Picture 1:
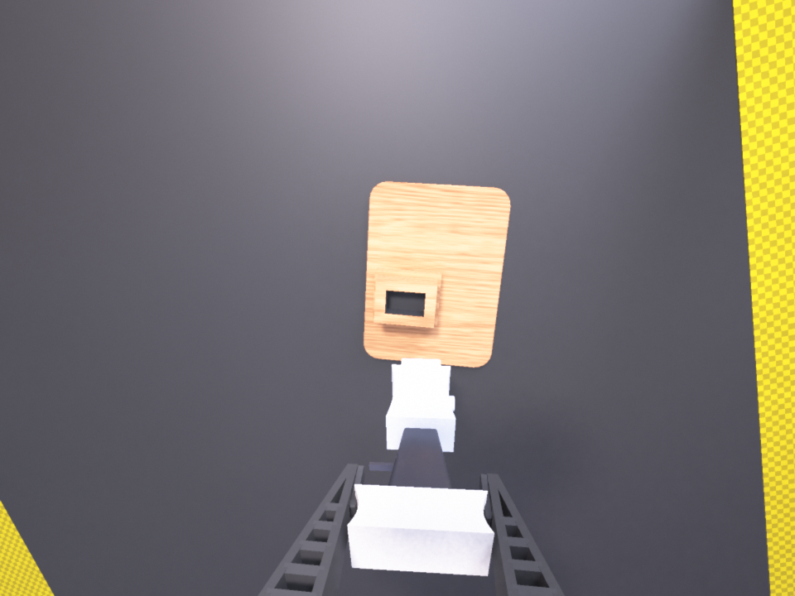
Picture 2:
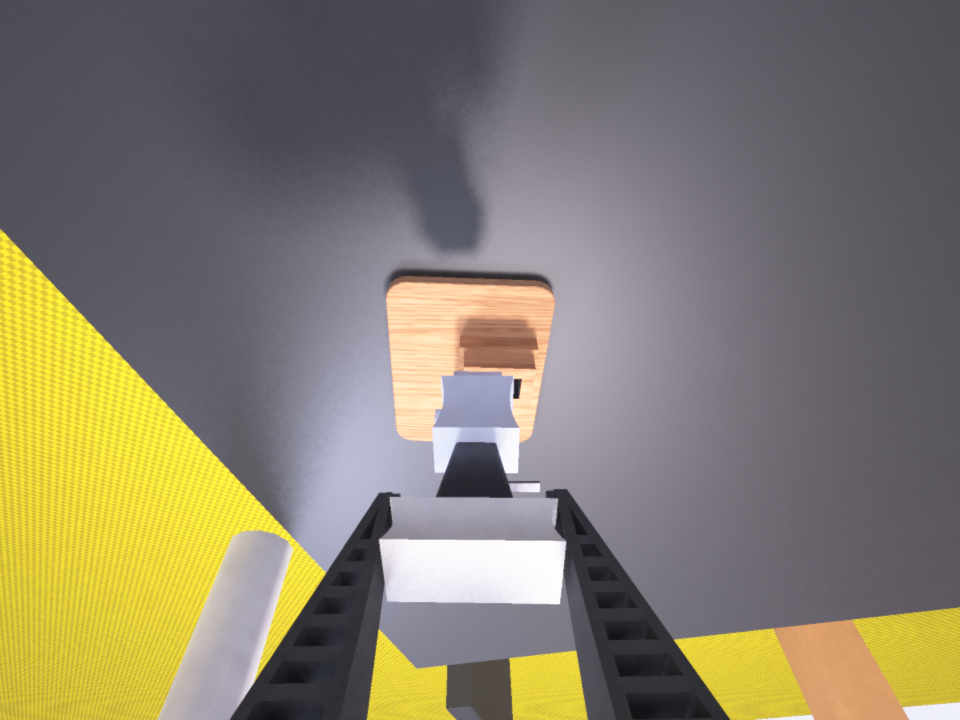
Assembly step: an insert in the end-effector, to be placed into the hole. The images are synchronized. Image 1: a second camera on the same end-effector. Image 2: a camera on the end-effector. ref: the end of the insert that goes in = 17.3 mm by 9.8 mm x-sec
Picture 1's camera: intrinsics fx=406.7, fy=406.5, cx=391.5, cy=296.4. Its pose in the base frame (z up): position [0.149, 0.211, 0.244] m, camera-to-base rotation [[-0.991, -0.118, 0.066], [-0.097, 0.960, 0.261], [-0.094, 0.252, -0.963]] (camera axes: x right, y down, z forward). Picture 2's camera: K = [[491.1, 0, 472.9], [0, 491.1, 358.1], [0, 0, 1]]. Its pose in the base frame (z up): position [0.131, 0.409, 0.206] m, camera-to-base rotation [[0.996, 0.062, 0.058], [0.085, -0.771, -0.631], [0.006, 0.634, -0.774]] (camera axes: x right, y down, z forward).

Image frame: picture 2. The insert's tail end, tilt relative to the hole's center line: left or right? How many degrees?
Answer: left, 1°
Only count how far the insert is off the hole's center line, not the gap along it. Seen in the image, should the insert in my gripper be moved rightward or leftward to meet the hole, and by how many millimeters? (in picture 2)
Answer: Rightward, 7.9 mm
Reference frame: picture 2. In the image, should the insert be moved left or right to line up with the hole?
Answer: Right
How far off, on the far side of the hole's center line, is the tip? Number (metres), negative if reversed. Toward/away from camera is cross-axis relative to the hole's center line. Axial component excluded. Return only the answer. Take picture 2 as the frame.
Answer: -0.0242
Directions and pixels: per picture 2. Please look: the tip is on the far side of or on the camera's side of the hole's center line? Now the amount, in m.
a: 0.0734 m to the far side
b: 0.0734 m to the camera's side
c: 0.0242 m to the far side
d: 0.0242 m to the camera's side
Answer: d
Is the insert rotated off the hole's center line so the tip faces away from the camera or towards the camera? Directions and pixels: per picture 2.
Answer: away
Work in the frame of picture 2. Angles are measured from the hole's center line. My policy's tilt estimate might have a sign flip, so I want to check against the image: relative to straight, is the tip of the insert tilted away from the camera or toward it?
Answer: The tip is tilted away from the camera.
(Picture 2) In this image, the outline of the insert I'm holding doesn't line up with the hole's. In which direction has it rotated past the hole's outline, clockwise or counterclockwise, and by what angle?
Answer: Counterclockwise, 3°.
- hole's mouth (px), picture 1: (405, 303)
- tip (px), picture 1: (420, 367)
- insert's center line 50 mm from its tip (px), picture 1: (420, 454)
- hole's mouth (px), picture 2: (497, 388)
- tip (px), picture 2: (477, 382)
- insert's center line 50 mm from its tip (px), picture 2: (475, 471)
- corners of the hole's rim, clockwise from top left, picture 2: (475, 377), (522, 378), (519, 399), (474, 397)
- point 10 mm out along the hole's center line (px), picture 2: (499, 404)
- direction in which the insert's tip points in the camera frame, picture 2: [0.02, -0.45, 0.89]
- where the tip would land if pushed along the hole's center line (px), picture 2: (477, 345)
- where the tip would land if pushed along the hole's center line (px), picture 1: (422, 349)
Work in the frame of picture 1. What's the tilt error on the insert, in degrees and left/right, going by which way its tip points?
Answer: 3° left
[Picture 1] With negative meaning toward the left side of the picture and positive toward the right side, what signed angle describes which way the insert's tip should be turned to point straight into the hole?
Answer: +3°
